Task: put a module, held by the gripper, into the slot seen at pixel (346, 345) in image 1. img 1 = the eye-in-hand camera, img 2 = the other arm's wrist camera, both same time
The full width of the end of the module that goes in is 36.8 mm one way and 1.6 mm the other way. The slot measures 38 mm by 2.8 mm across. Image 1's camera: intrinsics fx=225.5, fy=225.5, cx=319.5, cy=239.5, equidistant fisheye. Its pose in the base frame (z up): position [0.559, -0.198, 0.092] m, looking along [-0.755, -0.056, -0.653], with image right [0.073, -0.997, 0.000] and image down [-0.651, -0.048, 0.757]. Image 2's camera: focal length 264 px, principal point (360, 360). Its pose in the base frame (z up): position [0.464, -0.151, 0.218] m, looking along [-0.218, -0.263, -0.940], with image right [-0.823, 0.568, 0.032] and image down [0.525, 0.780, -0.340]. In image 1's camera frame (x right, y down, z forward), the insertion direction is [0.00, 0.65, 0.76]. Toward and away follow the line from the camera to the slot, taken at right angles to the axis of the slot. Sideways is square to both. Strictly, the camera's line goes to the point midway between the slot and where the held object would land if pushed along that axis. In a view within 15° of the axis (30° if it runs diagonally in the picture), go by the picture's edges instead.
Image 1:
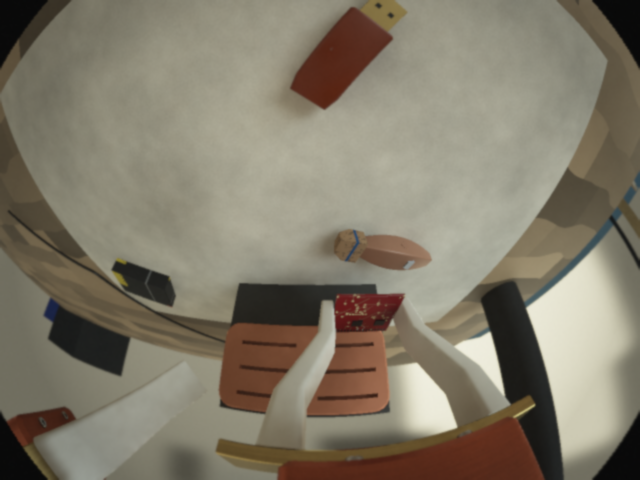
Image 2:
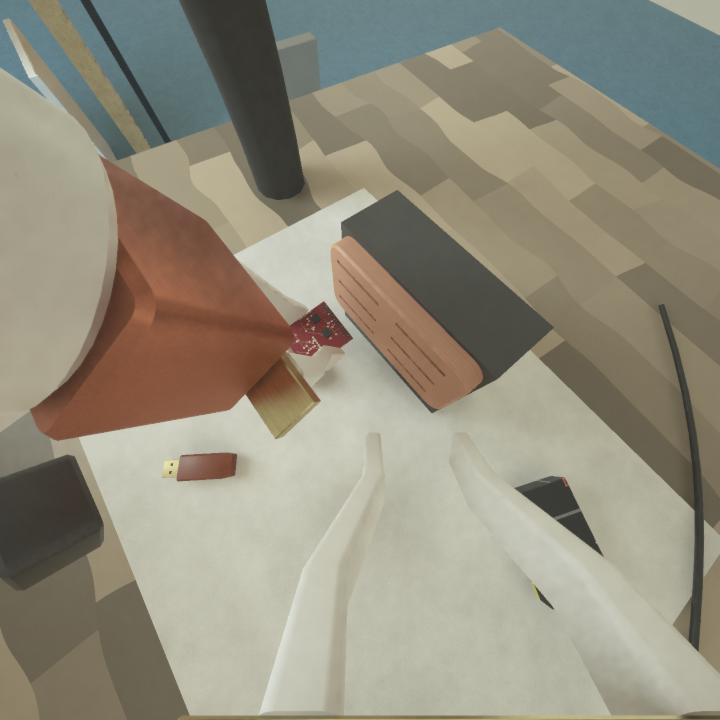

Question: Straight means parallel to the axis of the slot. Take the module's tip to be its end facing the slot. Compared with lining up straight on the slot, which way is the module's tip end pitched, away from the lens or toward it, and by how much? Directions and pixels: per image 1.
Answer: Toward the lens, 10°
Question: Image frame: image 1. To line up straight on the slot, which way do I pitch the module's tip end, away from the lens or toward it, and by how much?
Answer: Away from the lens, 10°
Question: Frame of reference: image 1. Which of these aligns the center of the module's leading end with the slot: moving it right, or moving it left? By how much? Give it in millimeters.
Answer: left, 3.4 mm
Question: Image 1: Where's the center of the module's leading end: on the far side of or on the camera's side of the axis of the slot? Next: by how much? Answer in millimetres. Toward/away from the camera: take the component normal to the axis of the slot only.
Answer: far side, 9.6 mm
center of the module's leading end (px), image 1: (358, 331)
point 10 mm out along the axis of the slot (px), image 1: (347, 341)
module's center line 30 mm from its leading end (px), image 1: (368, 305)
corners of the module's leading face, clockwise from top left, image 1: (330, 330), (385, 328), (385, 330), (330, 332)
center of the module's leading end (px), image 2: (338, 319)
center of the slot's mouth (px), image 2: (356, 314)
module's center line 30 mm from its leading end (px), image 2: (304, 343)
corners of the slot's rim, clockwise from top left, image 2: (339, 294), (373, 332), (373, 334), (339, 296)
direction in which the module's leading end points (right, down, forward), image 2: [0.80, -0.60, 0.07]
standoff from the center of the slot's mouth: 10.3 mm
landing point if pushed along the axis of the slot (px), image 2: (349, 311)
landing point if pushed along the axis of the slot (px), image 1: (356, 335)
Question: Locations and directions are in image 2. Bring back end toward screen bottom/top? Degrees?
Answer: Toward screen top, 2°
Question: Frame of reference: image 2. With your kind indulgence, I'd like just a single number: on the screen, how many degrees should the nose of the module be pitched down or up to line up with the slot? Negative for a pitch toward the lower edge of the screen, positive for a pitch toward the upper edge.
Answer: -2°
